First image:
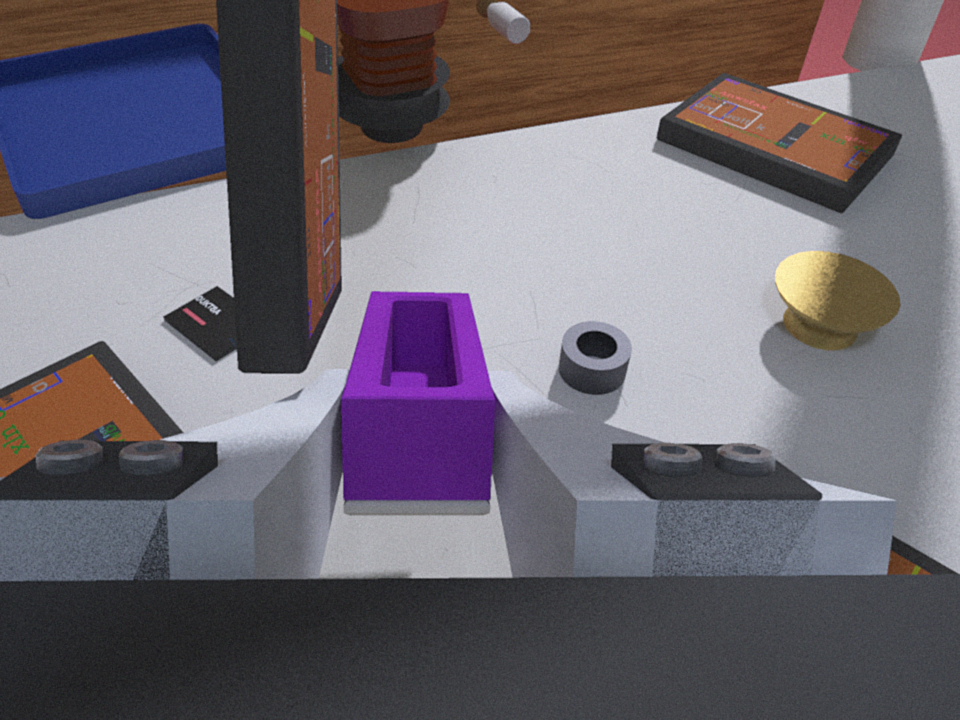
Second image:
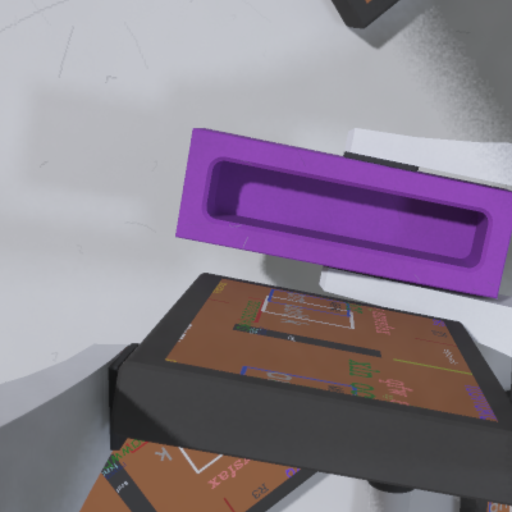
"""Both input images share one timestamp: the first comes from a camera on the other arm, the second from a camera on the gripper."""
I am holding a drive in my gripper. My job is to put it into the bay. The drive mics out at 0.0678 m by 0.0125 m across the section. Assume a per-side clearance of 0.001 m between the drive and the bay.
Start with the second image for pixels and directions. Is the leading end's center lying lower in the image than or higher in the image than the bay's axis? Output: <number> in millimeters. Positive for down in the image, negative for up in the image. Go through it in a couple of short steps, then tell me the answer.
Leading end at [329, 320], bay at [348, 215]
Gap along the axis ≈ 1.4 mm
Pushed straight in, it lands at [329, 319]
Its miss has a component of 103.7 px down in the image
Scale that way ≈ 3.95 px/mm
Offset = 103.7 / 3.95 = 26.3 mm
Final answer: 26.3
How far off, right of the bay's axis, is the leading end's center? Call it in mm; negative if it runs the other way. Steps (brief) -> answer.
Leading end at [329, 320], bay at [348, 215]
Gap along the axis ≈ 1.4 mm
Pushed straight in, it lands at [329, 319]
Its miss has a component of 20.6 px left
Scale that way ≈ 3.99 px/mm
Offset = 20.6 / 3.99 = 5.2 mm
Final answer: -5.2
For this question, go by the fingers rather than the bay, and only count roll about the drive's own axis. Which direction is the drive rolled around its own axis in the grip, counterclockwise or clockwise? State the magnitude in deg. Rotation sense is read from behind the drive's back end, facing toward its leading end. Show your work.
Across its leading end, its midline runs from [197, 295] to [457, 345]
Square in the fingers, that would run from [195, 318] to [460, 323]
So it's rolled about 10° clockwise
Final answer: 10° clockwise
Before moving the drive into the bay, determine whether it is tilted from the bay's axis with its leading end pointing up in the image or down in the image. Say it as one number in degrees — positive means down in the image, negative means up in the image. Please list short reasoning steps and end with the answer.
Leading end at [329, 320]
50 mm back along its center line: [328, 368]
If it were straight, that would be at [328, 368]
The difference has a component of 0.1 px down in the image
At about 4.77 px/mm, that's 0.1 / 4.77 = 0.0 mm
Its back end leans asin(0.0 / 50) = 0° that way
Final answer: 0
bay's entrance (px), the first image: [419, 332]
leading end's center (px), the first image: [299, 325]
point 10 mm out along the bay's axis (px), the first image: [420, 289]
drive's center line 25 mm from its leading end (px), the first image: [295, 212]
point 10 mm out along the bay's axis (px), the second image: [349, 219]
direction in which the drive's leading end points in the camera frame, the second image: [-0.06, -0.20, 0.98]
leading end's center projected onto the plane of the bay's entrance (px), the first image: [299, 331]
